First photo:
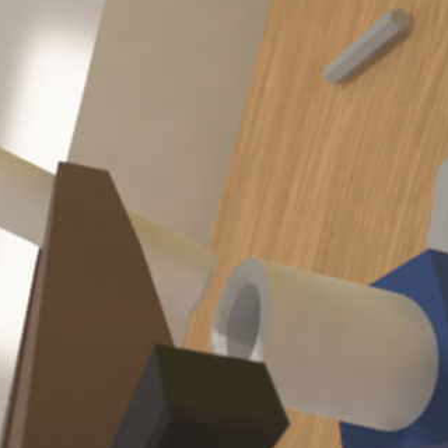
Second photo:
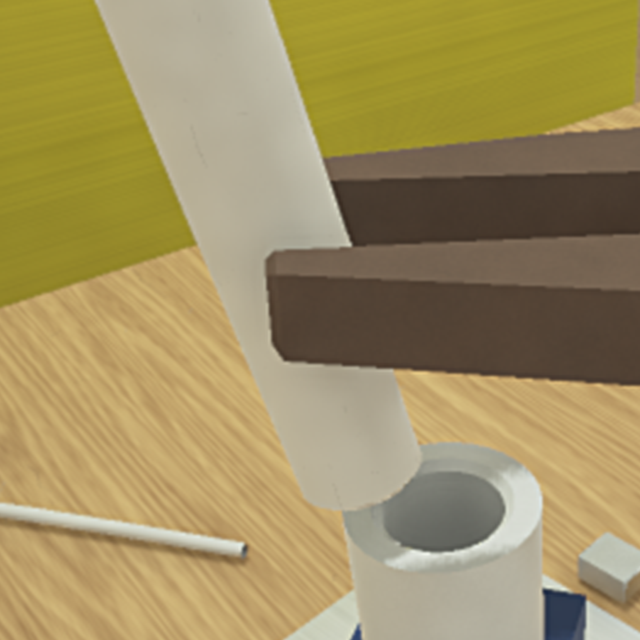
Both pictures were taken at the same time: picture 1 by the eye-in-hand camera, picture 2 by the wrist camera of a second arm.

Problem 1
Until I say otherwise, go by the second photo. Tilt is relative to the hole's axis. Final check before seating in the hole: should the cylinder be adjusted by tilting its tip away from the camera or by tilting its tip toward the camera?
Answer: It should be adjusted by tilting its tip 8° away from the camera.
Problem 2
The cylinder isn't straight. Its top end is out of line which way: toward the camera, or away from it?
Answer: away
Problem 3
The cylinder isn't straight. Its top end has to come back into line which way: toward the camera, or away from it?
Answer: toward
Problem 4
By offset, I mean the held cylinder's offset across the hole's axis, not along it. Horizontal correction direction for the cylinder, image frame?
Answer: right
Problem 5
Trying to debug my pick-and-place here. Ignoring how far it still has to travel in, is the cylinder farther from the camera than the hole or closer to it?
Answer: Closer
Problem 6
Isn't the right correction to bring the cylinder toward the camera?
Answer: No
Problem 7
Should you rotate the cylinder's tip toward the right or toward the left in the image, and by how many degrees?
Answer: Toward the left, 11°
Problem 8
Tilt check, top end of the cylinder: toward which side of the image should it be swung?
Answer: Right
